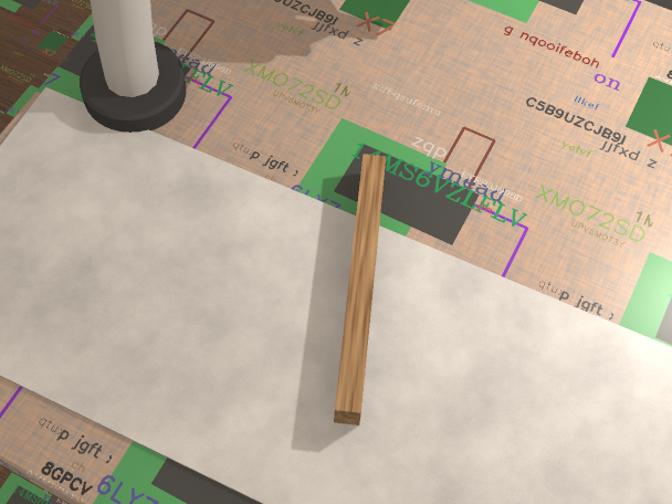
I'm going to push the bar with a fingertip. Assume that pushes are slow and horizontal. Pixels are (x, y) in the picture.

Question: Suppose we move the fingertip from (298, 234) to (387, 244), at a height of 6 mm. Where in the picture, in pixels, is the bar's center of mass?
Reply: (361, 282)

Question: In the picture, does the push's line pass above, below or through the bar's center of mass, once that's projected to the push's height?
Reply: Above it

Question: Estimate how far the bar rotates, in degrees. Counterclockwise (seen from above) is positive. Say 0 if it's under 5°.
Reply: -17
